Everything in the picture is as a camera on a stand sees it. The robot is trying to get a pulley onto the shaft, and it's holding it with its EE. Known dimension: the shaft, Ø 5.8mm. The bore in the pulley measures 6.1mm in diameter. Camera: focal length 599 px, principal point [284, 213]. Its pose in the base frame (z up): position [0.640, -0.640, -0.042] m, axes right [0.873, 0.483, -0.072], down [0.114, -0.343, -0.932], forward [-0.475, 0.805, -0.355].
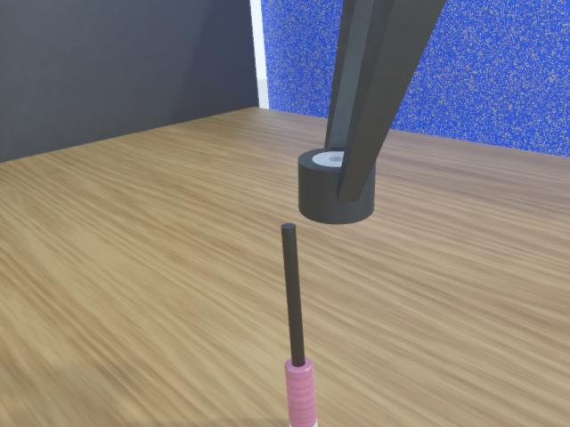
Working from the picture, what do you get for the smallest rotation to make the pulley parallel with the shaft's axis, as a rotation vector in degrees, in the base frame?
[-1, -4, 0]
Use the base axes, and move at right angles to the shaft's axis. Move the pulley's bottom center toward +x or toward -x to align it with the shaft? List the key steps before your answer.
Move to the right ≈ -18.9 mm, along [0.88, 0.47, 0.00]
Move further from the camera ≈ 0.2 mm, along [-0.47, 0.88, 0.00]
x: -18.9 × 0.88 + 0.2 × -0.47 = -16.7 mm
Answer: -x
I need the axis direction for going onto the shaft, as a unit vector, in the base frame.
[0.00, 0.00, -1.00]
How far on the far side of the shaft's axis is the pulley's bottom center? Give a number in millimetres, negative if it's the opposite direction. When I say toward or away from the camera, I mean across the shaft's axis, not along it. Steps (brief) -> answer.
Bottom at [336, 209], shaft at [288, 225]
Gap along the axis ≈ 5.5 mm
Pushed straight on, it lands at [336, 223]
Its miss has a component of 0.2 px nearer to the camera
Scale that way ≈ 0.96 px/mm
Offset = 0.2 / 0.96 = 0.2 mm
Answer: -0.2
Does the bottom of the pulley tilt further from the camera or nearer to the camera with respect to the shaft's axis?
further
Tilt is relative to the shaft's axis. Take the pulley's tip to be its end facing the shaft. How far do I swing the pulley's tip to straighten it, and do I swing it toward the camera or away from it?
3°, toward the camera
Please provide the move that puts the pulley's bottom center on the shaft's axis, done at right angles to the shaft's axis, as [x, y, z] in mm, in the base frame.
[-16.8, -8.6, 0.0]
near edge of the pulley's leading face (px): [338, 225]
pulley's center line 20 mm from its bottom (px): [336, 160]
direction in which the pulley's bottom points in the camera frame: [0.02, 0.92, 0.40]
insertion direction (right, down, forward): [0.07, 0.93, 0.35]
